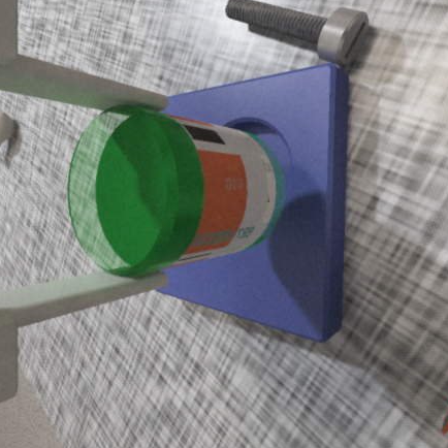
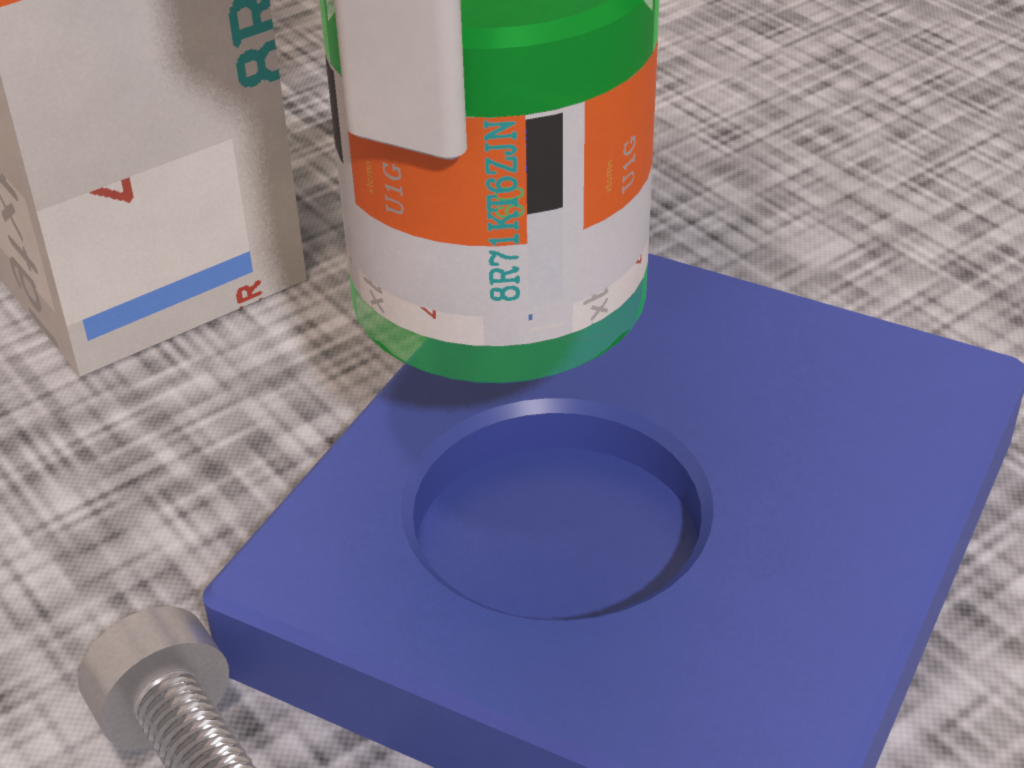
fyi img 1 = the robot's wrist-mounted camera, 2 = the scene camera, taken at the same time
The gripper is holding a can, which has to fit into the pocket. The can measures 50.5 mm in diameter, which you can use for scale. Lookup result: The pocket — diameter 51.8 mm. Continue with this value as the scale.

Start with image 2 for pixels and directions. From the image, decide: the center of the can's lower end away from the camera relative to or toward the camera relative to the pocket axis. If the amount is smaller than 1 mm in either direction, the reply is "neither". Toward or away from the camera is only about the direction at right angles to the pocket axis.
Away
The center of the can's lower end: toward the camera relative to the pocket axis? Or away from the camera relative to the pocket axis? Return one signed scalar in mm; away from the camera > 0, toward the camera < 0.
+16
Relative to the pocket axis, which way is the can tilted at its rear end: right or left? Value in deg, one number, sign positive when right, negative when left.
0
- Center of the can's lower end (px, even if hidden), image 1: (230, 190)
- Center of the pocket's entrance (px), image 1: (241, 170)
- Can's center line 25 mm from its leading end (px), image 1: (193, 190)
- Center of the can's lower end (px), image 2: (499, 295)
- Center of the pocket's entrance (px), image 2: (556, 501)
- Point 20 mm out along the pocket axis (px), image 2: (556, 418)
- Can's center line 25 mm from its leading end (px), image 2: (495, 173)
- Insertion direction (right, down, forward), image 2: [0.02, 0.76, 0.65]
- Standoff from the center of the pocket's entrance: 34 mm
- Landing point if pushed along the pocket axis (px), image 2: (503, 439)
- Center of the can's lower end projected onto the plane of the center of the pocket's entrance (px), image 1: (269, 190)
